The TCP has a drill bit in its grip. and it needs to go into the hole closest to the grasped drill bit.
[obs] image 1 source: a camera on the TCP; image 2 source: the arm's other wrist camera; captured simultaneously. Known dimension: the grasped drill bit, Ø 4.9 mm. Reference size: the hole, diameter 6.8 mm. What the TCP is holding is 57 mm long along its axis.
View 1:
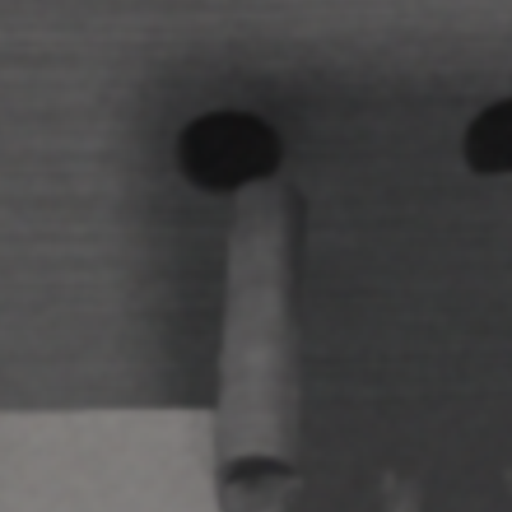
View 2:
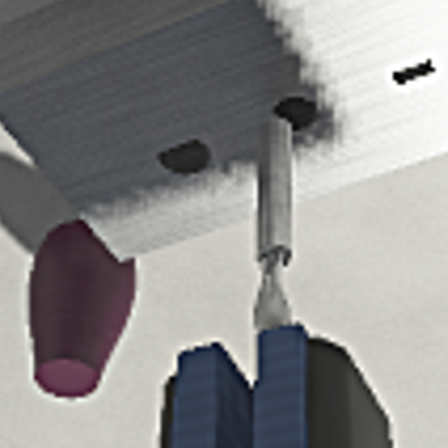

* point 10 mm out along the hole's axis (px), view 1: (223, 256)
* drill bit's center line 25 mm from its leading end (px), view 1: (257, 482)
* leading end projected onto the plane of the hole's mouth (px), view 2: (275, 113)
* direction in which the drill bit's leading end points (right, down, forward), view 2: [0.01, -0.64, 0.77]
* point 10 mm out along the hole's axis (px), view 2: (296, 162)
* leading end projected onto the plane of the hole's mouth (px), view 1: (270, 173)
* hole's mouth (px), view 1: (230, 154)
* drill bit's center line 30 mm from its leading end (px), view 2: (273, 286)
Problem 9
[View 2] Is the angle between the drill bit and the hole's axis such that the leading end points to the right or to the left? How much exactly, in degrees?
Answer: right, 0.3 degrees
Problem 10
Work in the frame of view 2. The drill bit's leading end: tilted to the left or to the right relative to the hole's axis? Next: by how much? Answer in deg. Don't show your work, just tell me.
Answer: right, 0.3 degrees
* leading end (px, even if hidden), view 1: (269, 202)
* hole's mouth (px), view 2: (295, 115)
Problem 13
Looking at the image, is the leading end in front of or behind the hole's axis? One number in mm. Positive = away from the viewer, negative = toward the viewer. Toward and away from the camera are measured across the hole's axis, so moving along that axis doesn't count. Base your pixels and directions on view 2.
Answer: -0.4
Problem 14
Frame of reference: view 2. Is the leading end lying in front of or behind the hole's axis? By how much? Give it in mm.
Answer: in front, 0.4 mm
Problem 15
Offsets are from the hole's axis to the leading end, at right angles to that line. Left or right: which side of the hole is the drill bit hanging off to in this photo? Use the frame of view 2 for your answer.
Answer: left
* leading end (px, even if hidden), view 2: (275, 126)
